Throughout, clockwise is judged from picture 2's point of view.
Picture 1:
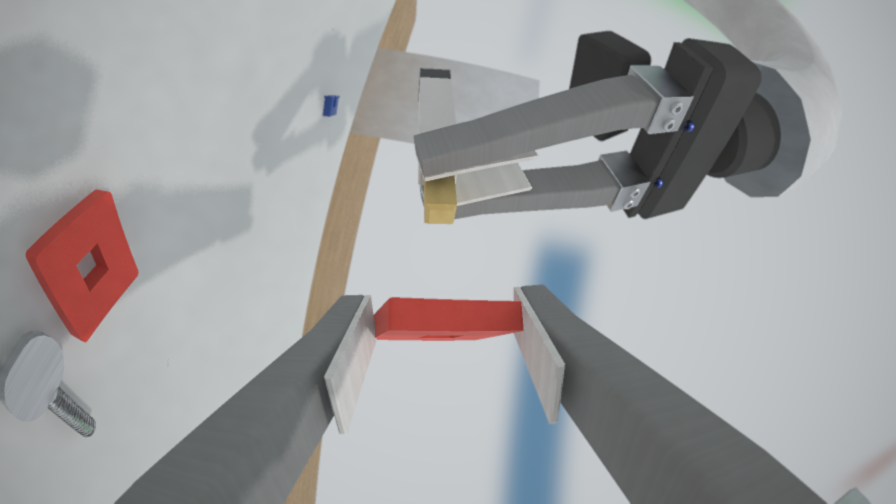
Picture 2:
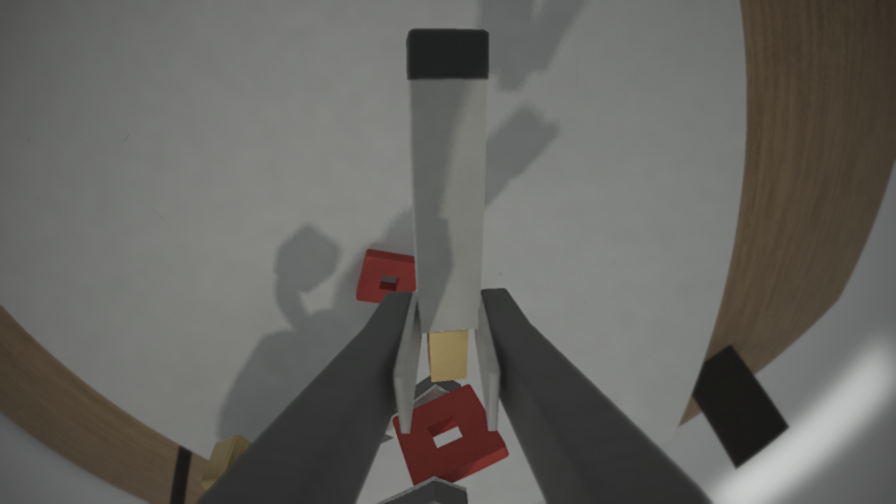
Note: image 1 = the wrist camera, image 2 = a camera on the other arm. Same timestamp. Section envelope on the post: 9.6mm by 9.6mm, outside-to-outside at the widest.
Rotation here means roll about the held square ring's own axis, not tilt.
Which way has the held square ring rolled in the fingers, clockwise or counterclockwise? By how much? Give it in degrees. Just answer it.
counterclockwise, 18.7°
